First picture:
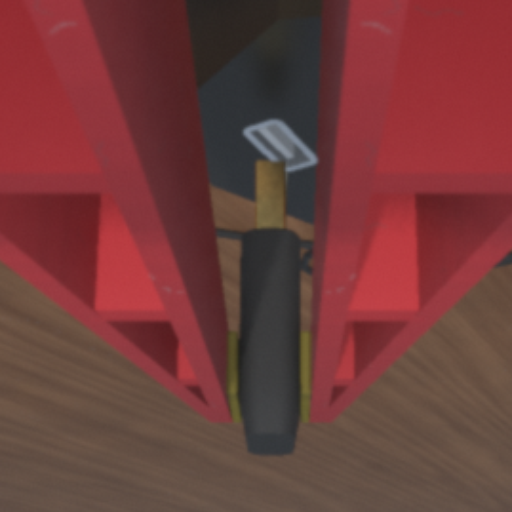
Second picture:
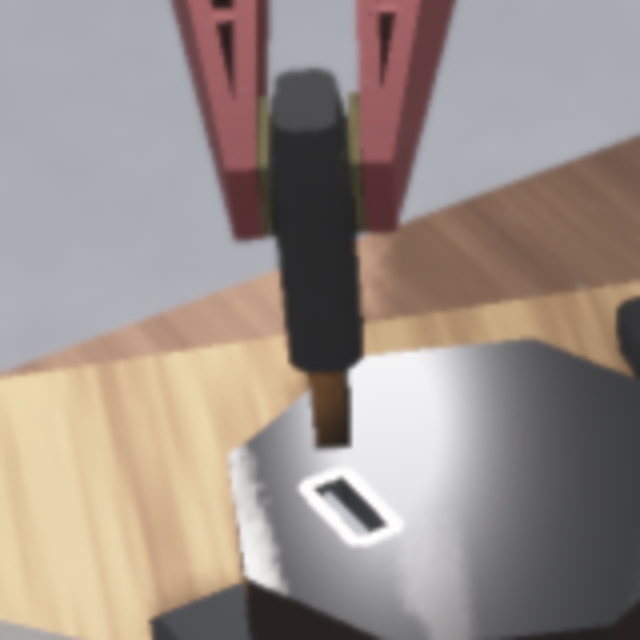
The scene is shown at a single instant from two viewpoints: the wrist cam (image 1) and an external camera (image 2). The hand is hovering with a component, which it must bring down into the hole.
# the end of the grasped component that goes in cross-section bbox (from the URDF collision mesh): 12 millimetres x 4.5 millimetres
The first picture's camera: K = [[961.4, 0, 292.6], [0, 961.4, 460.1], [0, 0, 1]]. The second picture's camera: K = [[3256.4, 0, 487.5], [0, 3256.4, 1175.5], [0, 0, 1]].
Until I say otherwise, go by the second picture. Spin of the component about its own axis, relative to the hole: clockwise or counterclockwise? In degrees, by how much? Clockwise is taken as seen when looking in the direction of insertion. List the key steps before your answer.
Across its tip, its midline runs from (314, 421) to (352, 419)
Matched to the hole, that would run from (317, 426) to (349, 414)
So it's rolled about 29° clockwise
Answer: Clockwise, 29 deg

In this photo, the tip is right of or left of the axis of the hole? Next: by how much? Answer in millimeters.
Left, 1.2 mm

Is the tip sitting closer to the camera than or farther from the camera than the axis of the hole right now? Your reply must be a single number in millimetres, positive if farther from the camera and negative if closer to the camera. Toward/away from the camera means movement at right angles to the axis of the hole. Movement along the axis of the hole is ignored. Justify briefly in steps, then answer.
The second picture: tip at (333, 420), hole at (351, 506)
The first picture: tip at (271, 180), hole at (281, 146)
Let g be the gap along the axis, d the offset away from the second picture's camera, and s the offset to the right in the second picture
s ≈ -1.2 mm
In the second picture it looks 10.3 mm out along the axis: 0.8 g + 0.61 d = 10.3
In the first picture it looks 5.0 mm out along the axis: 0.85 g - 0.53 d - 0.03 s = 5.0
Solving: g = 9.0 mm, d = 5.1 mm
Answer: 5.1

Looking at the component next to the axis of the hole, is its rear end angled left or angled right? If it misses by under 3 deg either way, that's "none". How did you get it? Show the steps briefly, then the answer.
Tip at (333, 420)
30 mm back along its center line: (314, 200)
If it were straight, that would be at (314, 200)
The difference has a component of 0.0 px right
At about 8.85 px/mm, that's 0.0 / 8.85 = 0.0 mm
Its rear end leans asin(0.0 / 30) = 0° that way
Answer: none
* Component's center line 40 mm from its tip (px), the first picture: (270, 427)
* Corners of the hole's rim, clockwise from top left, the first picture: (249, 131), (275, 123), (311, 160), (286, 167)
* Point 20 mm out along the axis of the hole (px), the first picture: (281, 259)
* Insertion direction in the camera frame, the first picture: [0.00, -0.97, 0.24]
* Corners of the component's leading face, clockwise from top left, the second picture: (314, 391), (351, 389), (352, 449), (315, 452)
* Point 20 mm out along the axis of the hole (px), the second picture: (339, 367)
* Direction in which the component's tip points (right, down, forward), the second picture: [0.04, 0.65, 0.76]
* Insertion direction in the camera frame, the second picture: [0.04, 0.65, 0.76]
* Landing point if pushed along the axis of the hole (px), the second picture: (338, 482)
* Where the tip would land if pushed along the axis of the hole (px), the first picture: (272, 128)

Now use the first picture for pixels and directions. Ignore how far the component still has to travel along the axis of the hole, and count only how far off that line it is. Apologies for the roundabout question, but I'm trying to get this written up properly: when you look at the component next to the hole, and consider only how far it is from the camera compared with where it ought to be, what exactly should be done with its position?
Move it farther from the camera

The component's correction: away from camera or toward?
Away from the camera.

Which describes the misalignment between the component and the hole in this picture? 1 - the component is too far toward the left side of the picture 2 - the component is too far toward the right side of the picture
1
